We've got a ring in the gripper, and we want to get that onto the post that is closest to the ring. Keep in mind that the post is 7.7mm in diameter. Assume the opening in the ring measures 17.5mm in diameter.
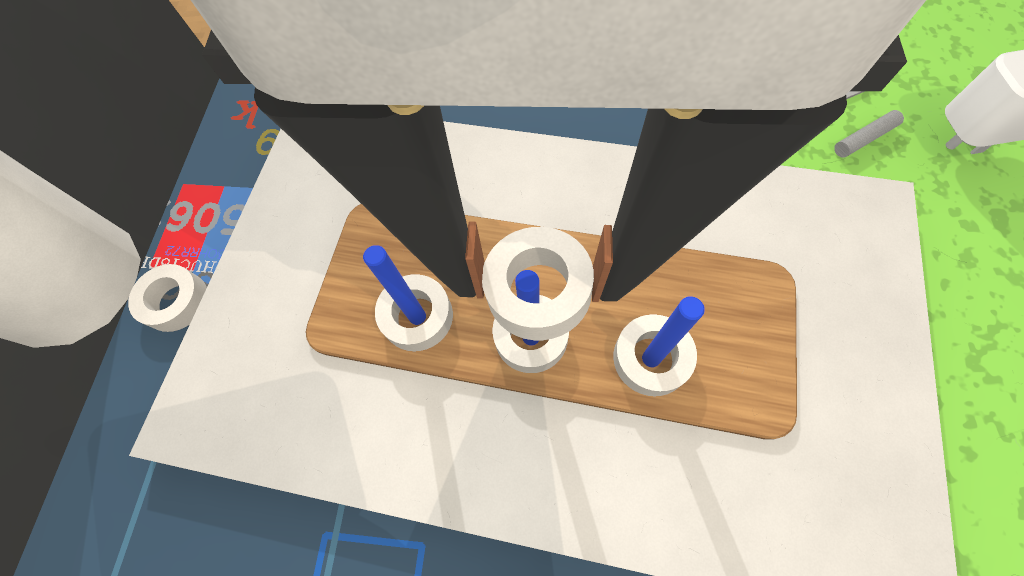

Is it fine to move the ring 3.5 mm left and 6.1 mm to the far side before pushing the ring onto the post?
No. Swing the ring's tail end 2 degrees right and 2 degrees to the near side, pivoting on its lower end. Then make that move, and guide it straight on.
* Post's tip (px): [527, 280]
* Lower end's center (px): [539, 290]
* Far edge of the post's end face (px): [526, 270]
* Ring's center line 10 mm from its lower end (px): [537, 276]
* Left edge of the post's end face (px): [516, 280]
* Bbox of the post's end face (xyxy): [516, 270, 537, 289]
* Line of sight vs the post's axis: 23 degrees
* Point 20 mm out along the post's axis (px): [525, 251]
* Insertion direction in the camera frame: [0.05, 0.38, 0.92]
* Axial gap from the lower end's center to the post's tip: 5.5 mm
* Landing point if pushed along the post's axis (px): [539, 297]
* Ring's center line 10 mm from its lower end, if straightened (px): [538, 277]
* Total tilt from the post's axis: 3 degrees
